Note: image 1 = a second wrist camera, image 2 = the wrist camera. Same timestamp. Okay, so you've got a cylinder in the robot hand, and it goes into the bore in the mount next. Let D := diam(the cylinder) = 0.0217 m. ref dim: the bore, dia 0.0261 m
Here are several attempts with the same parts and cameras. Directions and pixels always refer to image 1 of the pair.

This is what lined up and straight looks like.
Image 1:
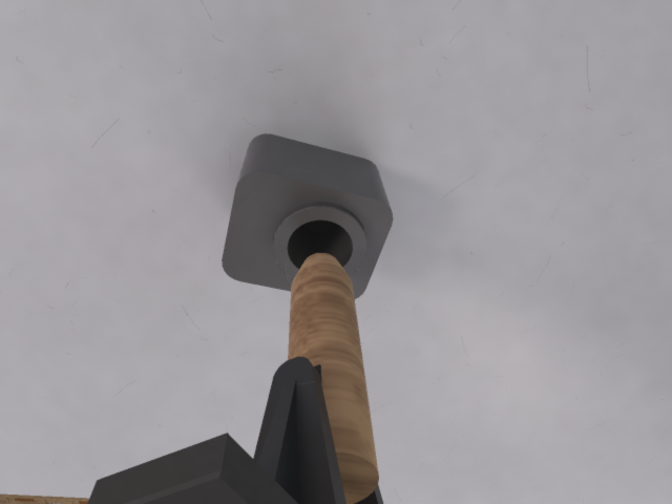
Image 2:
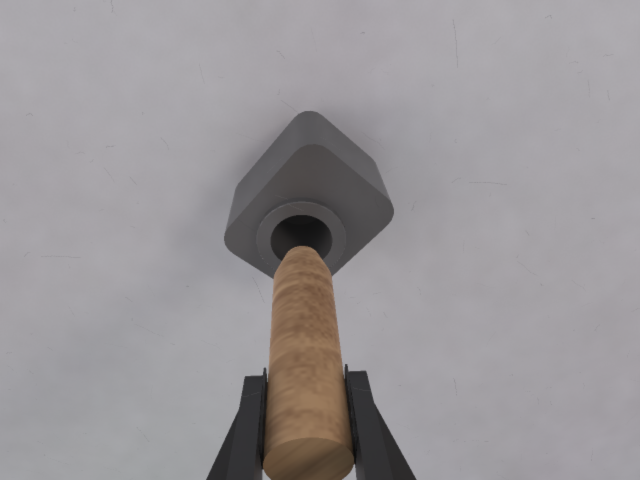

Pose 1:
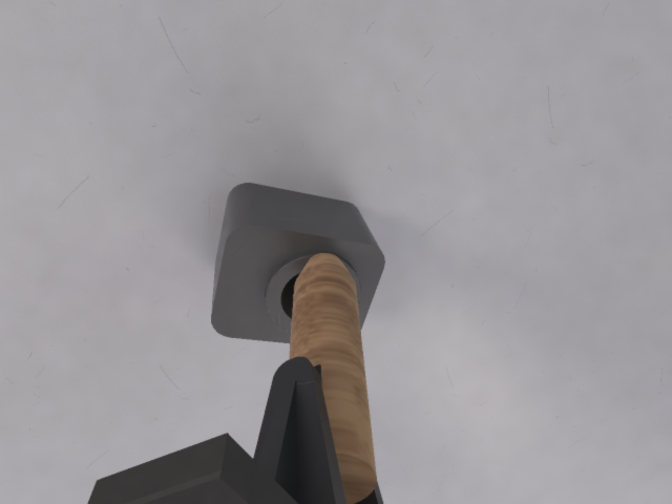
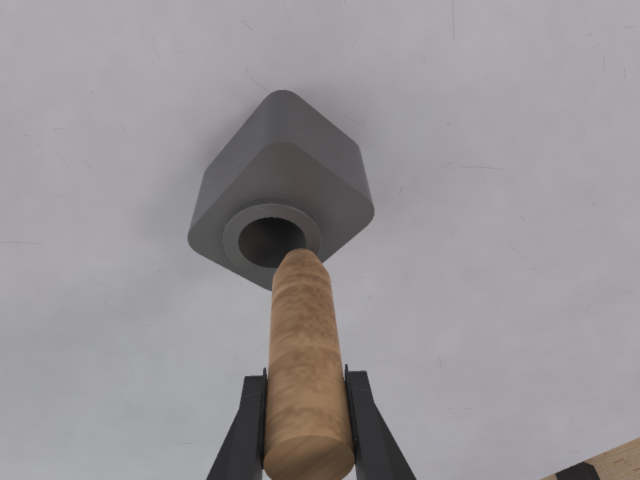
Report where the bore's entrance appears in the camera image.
(314, 297)

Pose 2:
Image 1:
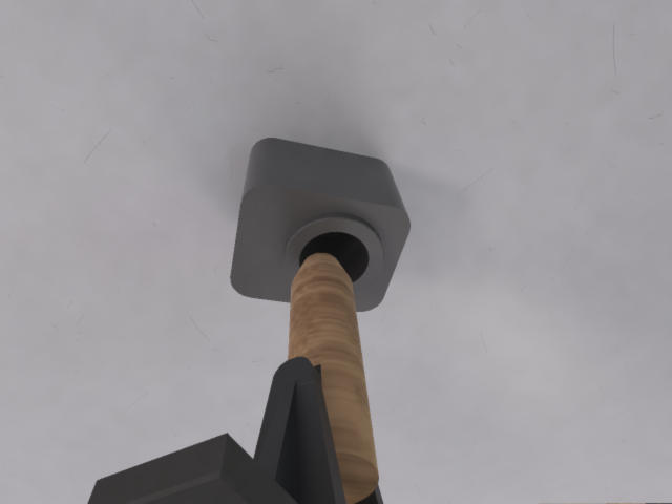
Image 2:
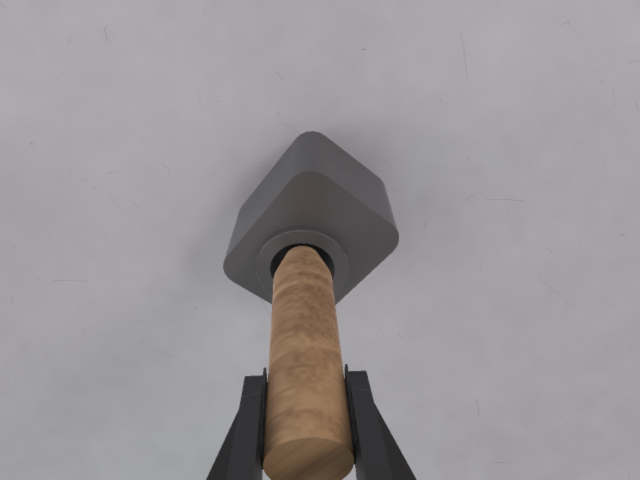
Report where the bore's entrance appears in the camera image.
(334, 261)

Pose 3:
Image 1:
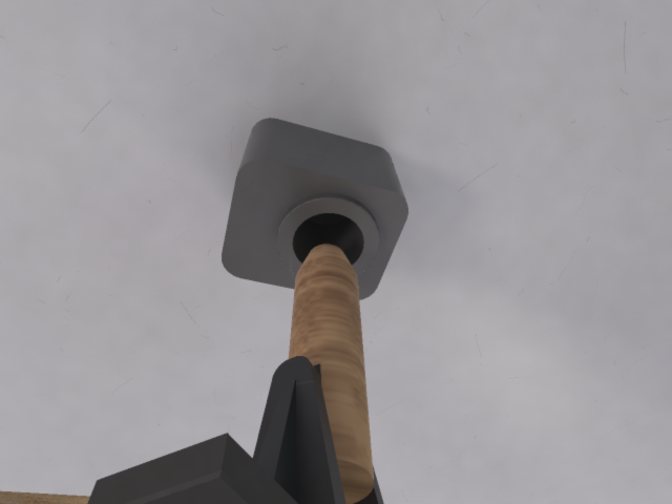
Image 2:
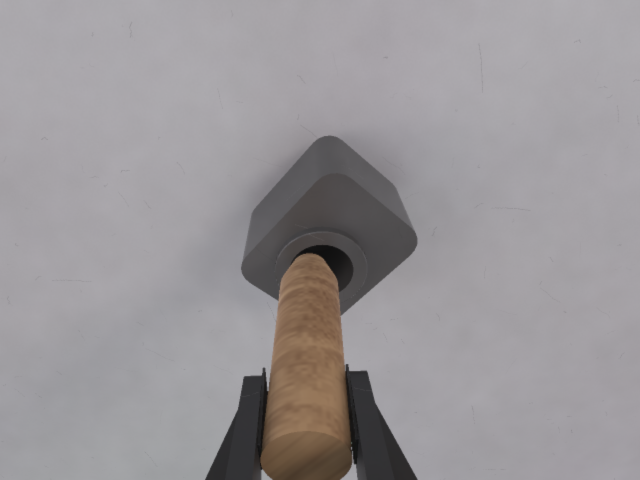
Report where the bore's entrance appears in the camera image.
(328, 244)

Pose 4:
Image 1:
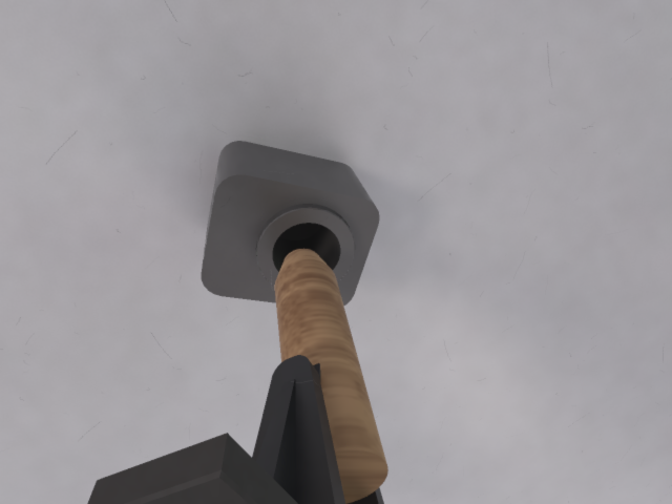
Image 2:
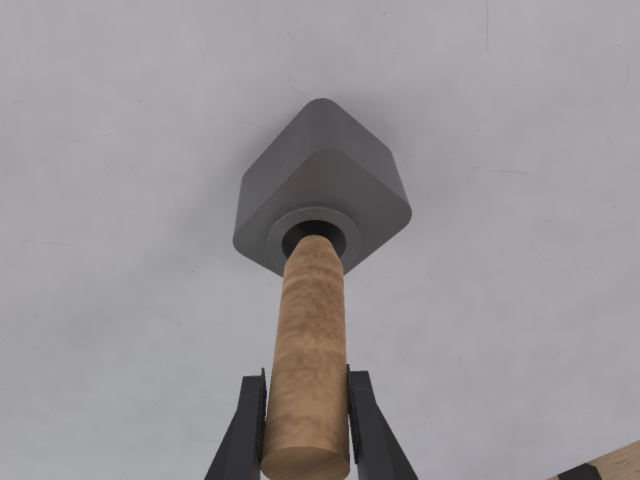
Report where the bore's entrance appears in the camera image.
(306, 253)
